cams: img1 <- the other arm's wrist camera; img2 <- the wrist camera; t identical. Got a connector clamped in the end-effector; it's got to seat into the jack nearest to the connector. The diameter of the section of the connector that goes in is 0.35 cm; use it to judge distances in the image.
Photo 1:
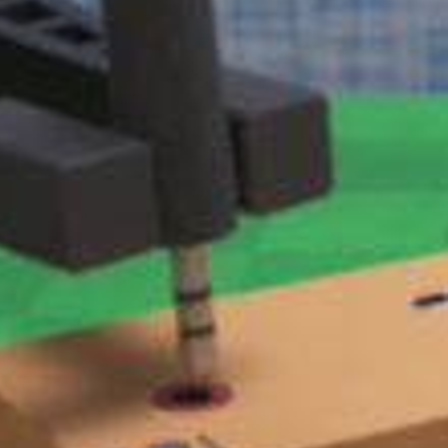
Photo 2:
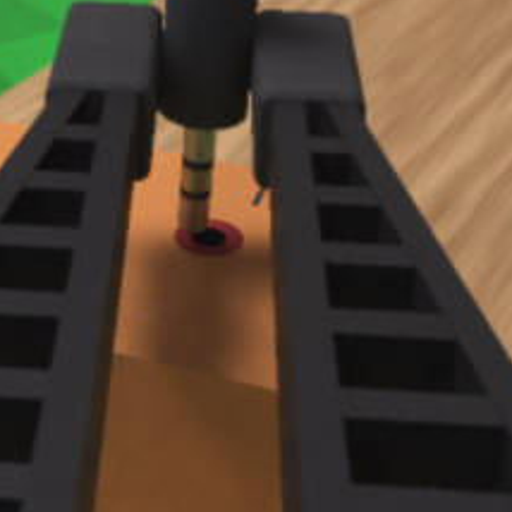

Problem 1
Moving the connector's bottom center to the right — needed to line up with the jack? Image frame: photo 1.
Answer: No
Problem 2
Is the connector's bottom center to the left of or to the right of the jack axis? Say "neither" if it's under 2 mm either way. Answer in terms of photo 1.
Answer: neither
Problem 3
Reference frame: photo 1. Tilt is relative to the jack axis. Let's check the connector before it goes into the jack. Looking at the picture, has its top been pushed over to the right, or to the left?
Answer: Left
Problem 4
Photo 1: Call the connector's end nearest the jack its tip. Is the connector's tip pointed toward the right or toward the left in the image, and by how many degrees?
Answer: Toward the right, 2.1°
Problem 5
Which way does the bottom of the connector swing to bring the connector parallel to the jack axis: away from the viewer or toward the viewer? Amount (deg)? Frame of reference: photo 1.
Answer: Toward, 1.2°
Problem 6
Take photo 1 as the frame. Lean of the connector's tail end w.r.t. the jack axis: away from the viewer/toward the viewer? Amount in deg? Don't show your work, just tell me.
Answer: Toward, 1.2°
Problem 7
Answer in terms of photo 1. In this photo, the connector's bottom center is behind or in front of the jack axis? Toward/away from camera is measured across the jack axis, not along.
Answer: Behind
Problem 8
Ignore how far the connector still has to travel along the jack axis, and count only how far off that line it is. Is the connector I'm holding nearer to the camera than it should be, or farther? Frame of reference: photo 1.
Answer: It's farther than it should be.
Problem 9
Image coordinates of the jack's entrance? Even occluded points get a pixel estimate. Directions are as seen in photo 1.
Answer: (192, 397)
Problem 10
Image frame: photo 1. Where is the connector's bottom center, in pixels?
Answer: (202, 374)
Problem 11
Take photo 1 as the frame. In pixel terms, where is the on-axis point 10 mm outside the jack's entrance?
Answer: (184, 293)
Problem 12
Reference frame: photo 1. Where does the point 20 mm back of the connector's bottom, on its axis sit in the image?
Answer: (177, 166)
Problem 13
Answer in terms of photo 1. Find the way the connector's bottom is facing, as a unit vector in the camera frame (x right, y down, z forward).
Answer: [0.05, 0.92, 0.39]
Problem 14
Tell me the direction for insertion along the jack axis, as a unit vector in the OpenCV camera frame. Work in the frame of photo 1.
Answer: [0.02, 0.93, 0.36]
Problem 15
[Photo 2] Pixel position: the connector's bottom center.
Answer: (192, 227)
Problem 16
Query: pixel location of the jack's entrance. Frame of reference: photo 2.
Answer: (208, 237)
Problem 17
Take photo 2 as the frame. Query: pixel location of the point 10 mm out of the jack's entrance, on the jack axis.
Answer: (212, 153)
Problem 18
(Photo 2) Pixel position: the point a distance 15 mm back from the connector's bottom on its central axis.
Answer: (203, 100)
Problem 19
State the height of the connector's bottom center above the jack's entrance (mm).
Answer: 1.5 mm
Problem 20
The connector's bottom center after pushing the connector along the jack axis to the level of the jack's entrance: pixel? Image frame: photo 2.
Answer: (191, 240)
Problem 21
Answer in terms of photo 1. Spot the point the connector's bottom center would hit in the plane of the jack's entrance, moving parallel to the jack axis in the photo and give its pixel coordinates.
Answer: (203, 389)
